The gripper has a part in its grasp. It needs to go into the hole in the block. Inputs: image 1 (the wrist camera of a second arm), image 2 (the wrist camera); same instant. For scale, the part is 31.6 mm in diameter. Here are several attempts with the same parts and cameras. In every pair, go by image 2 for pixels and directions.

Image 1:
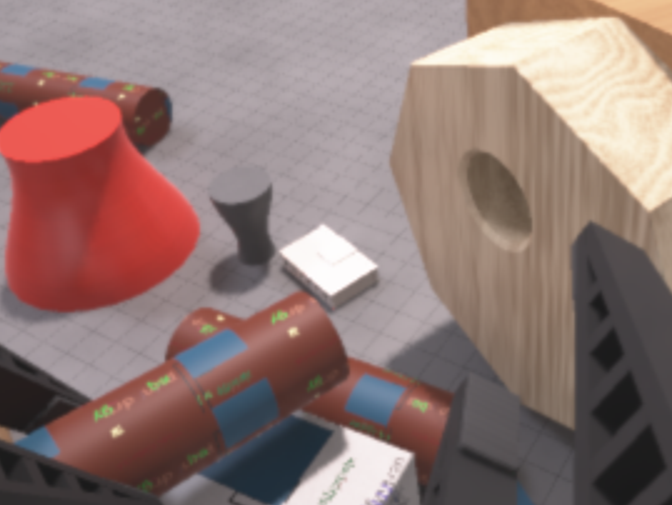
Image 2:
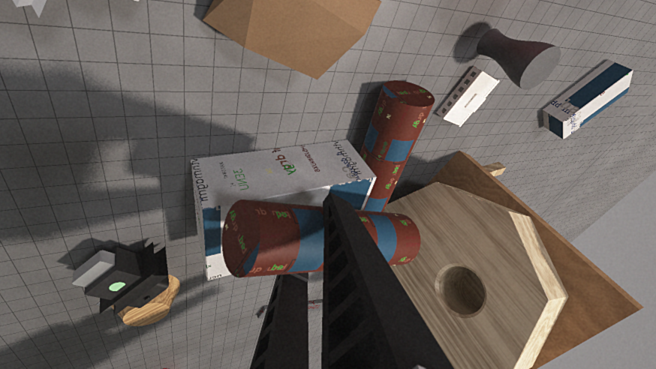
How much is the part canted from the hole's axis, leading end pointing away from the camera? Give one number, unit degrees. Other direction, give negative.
0
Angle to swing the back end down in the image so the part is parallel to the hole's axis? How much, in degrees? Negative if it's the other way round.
-3
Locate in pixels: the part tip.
x=397, y=238
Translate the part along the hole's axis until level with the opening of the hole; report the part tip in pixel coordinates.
x=445, y=242

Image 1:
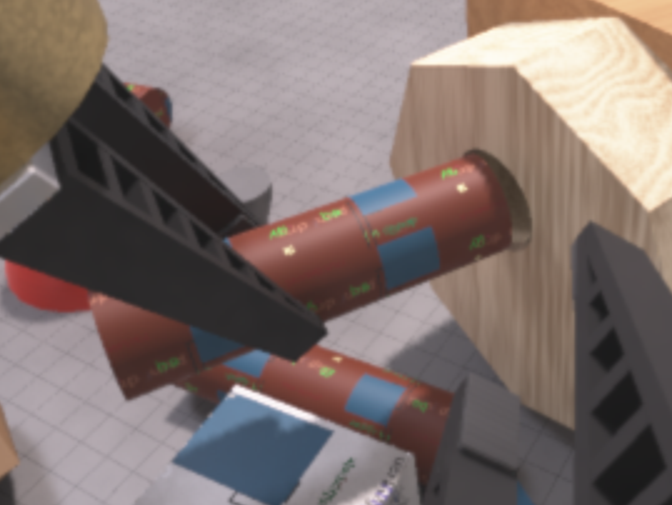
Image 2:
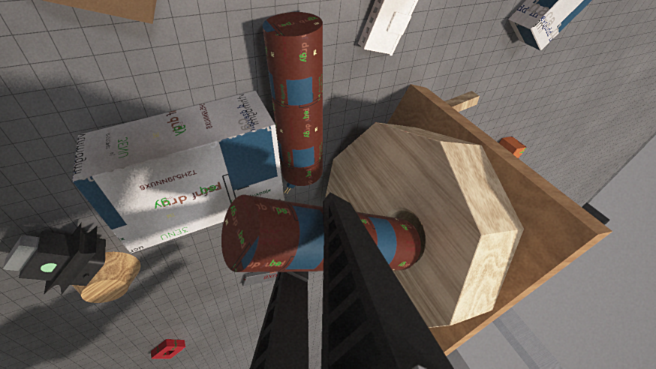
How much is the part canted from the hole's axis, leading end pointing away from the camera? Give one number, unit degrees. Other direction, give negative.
10
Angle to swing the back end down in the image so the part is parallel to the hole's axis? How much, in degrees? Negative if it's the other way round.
7
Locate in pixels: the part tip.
x=397, y=243
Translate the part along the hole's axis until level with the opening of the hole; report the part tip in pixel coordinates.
x=403, y=243

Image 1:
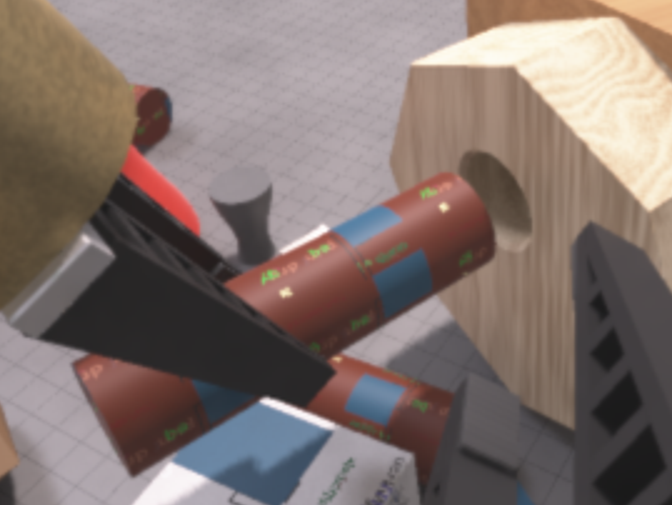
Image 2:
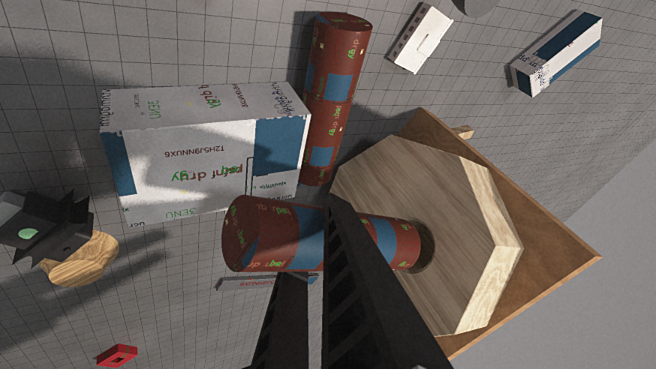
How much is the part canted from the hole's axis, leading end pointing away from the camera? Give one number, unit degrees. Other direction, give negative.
0
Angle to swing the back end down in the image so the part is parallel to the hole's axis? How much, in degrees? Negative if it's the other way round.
0
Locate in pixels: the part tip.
x=397, y=243
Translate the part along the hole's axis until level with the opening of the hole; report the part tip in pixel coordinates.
x=409, y=244

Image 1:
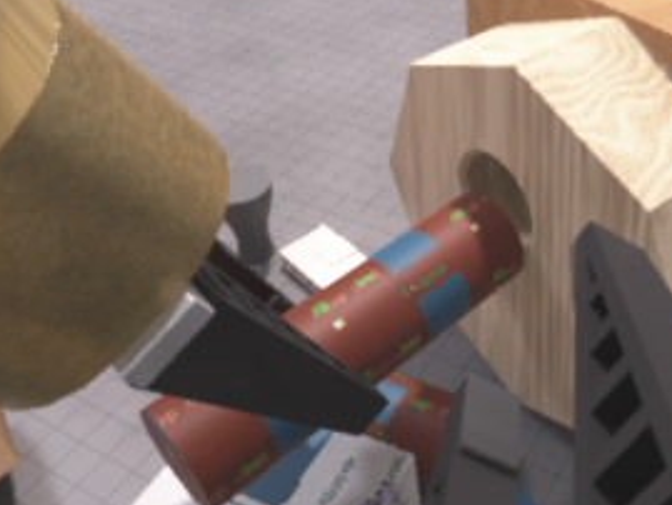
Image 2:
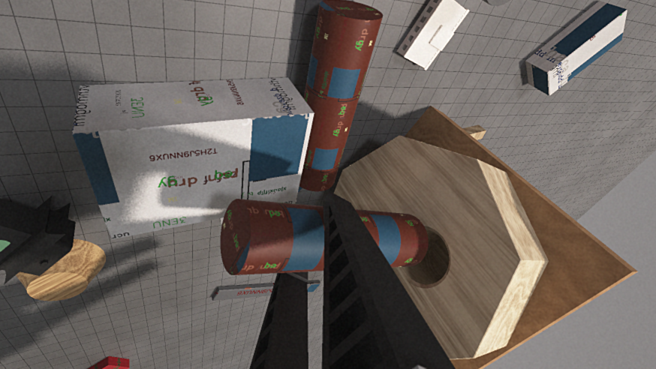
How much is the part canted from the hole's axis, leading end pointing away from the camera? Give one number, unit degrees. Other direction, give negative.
-5
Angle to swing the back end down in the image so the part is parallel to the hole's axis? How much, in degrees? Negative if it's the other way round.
-2
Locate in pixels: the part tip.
x=405, y=239
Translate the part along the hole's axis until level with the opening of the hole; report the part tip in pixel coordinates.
x=408, y=239
